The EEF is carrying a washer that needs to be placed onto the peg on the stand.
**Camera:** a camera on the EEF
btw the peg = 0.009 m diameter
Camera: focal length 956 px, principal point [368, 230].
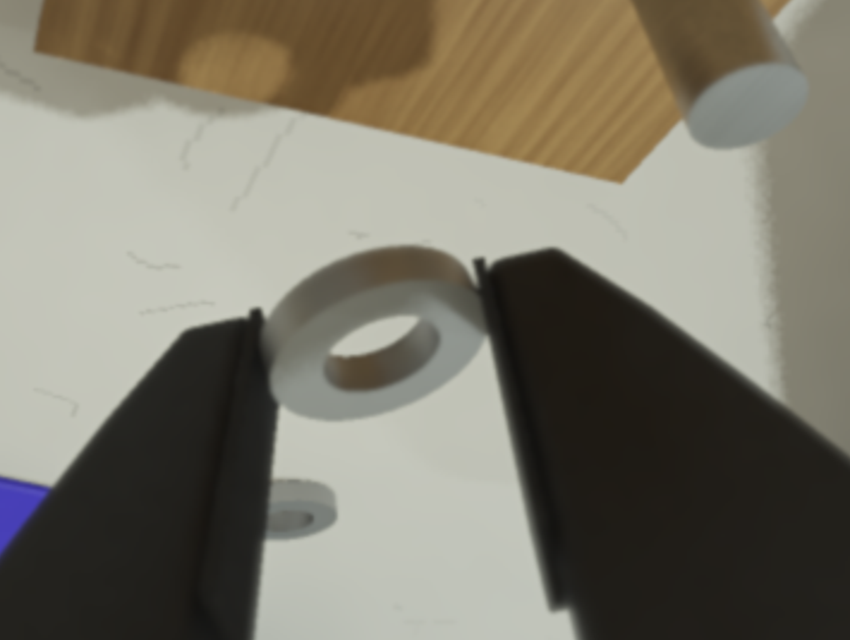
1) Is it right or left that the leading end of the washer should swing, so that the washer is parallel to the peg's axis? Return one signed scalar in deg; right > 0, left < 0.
11
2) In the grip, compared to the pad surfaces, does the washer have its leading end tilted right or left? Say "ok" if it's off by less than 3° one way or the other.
Left
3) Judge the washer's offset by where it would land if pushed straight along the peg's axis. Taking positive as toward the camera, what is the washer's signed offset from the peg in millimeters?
-9.7 mm
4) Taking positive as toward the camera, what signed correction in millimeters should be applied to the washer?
+9.7 mm
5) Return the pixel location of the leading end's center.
[368, 318]
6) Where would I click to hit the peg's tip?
[747, 108]
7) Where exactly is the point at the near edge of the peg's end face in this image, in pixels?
[747, 67]
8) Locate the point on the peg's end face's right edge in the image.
[808, 91]
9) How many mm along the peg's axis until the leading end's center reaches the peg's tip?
2.9 mm
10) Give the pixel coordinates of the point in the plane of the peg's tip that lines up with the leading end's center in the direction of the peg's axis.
[364, 291]
